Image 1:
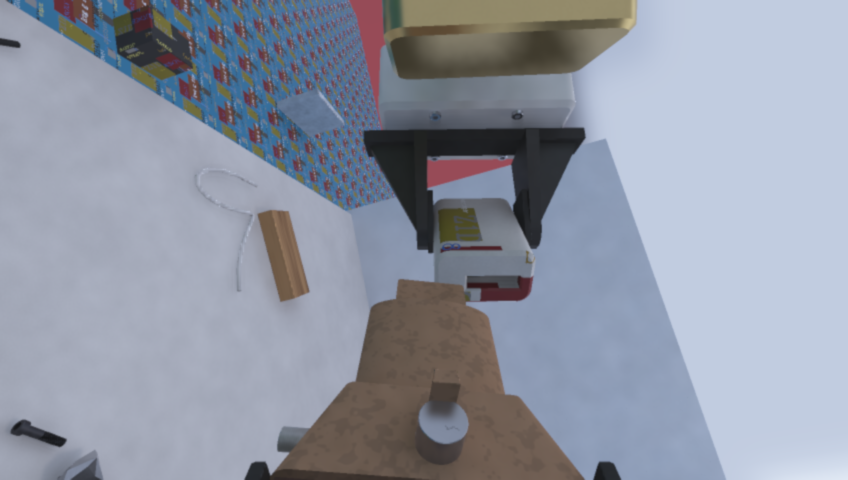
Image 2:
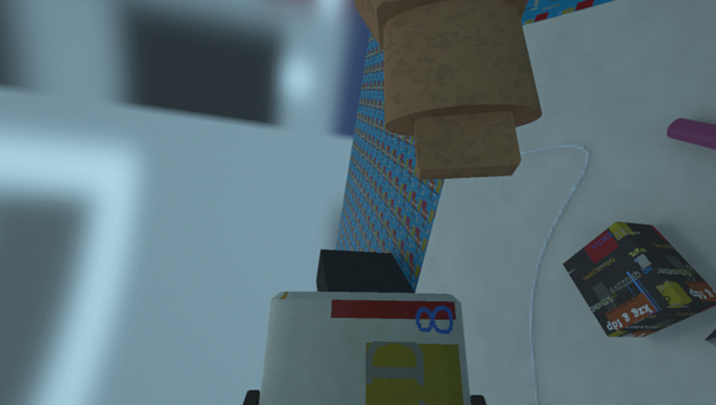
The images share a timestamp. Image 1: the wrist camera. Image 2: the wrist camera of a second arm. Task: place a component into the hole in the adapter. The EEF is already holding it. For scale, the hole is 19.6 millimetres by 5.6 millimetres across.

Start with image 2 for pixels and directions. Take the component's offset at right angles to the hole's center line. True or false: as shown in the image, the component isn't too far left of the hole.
True
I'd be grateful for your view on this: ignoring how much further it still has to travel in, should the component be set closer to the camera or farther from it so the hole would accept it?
farther
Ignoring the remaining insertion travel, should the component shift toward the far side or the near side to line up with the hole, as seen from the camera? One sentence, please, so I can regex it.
It should shift toward the far side.
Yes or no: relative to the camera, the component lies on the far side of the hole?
No
